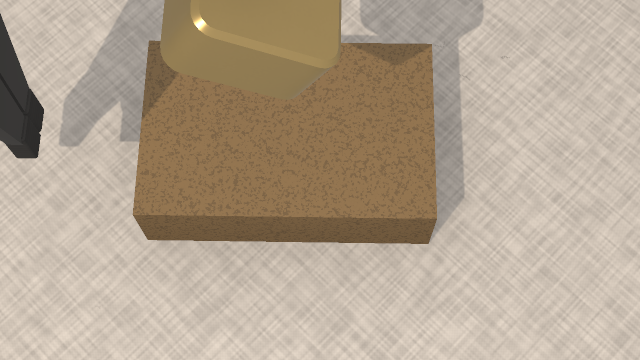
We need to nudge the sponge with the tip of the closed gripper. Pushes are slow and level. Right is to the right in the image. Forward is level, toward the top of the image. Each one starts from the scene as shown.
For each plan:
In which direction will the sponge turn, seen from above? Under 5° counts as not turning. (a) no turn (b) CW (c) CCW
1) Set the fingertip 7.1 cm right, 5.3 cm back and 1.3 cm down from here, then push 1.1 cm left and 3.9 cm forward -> b
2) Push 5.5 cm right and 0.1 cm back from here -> a
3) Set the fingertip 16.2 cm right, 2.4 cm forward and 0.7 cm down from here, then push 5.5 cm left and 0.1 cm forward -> c
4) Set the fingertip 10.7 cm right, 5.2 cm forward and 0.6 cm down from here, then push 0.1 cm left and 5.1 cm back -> b
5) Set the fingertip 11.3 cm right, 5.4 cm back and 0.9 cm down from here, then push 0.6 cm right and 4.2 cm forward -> c
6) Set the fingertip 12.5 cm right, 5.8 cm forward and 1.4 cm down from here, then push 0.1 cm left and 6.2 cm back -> b
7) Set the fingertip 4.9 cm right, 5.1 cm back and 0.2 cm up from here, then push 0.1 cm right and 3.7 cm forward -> b
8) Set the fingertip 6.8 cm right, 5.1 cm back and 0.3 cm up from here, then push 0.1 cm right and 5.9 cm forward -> b
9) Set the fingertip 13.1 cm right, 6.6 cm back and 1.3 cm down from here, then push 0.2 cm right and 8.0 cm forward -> c
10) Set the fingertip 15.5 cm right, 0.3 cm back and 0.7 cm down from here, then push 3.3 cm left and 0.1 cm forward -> a
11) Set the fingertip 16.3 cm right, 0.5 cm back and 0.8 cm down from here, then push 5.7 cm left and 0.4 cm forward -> a
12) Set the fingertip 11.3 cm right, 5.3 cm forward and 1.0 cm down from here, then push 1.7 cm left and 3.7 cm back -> a
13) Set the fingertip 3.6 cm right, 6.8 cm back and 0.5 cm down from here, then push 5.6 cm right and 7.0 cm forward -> b
